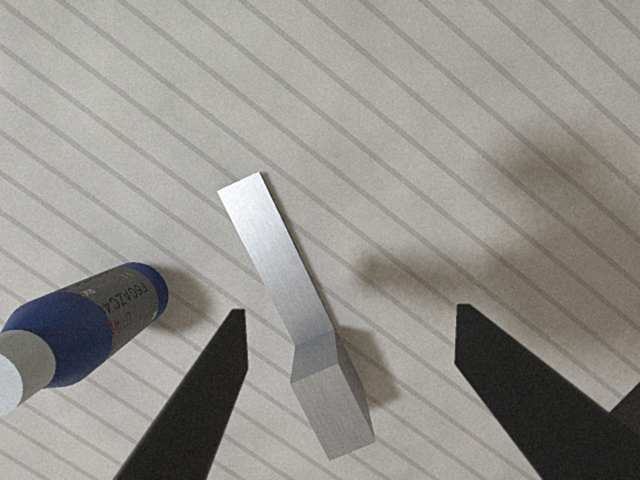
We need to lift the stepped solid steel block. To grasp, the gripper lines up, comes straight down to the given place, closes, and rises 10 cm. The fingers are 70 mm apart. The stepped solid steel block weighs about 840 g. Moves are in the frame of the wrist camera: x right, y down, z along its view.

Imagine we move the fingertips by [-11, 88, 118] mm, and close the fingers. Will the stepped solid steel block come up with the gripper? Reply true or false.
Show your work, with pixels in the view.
Open fingertips: [267, 418] and [370, 416]
Their height above the table: 11 mm
Way in: clear.
The fingers overlap it by 42 mm from their tips.
They meet a corner or a slope.
That's too steep for friction to hold.
Answer: false
